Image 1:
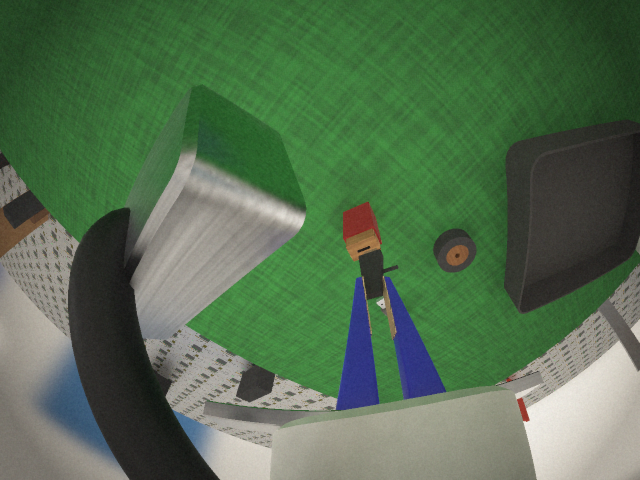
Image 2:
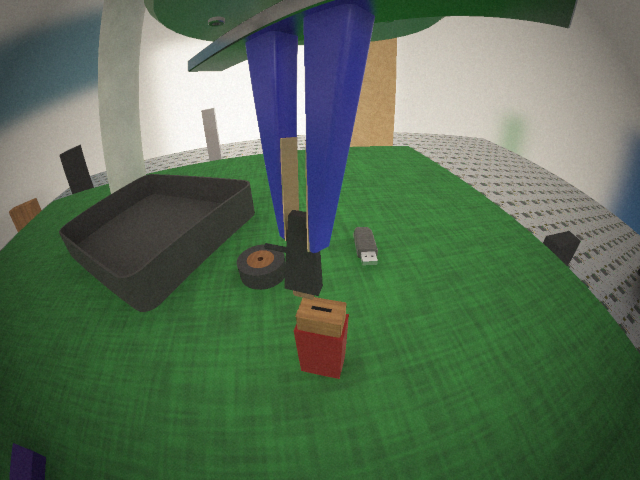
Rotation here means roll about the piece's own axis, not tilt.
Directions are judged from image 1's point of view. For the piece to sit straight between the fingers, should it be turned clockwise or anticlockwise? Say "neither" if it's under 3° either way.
Clockwise
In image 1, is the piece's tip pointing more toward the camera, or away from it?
Away
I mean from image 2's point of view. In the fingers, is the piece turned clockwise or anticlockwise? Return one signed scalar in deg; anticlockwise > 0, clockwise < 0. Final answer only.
27
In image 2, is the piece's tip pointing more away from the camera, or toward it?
Away
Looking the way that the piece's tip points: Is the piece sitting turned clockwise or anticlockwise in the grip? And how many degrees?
Anticlockwise, 27°
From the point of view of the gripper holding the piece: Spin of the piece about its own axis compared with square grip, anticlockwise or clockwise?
Anticlockwise
